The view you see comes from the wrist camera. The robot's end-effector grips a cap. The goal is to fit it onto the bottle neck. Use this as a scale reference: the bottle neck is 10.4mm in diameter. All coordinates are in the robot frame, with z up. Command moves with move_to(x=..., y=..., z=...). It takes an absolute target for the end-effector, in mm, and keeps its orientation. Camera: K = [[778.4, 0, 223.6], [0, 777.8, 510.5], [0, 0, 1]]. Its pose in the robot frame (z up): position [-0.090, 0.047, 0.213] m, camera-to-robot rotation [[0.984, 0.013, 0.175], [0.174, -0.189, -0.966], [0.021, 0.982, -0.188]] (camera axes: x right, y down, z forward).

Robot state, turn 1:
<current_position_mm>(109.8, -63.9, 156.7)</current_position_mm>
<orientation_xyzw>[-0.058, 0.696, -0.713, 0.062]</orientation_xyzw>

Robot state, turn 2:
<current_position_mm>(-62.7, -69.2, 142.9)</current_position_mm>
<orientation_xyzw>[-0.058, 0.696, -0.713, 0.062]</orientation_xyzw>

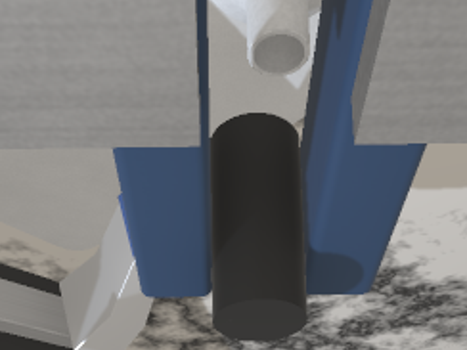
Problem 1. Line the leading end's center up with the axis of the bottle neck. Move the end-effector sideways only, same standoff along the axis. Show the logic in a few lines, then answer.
Now at (-62.7, -69.2, 142.9)
Move by (4.2, 1.6, 0.0)
x: -62.7 + 4.2 = -58.5
y: -69.2 + 1.6 = -67.6
z: 142.9 + 0.0 = 142.9
Answer: move_to(x=-58.5, y=-67.6, z=142.9)
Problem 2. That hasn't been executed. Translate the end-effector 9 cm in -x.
move_to(x=-152.7, y=-69.2, z=142.9)
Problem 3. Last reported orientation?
[-0.058, 0.696, -0.713, 0.062]
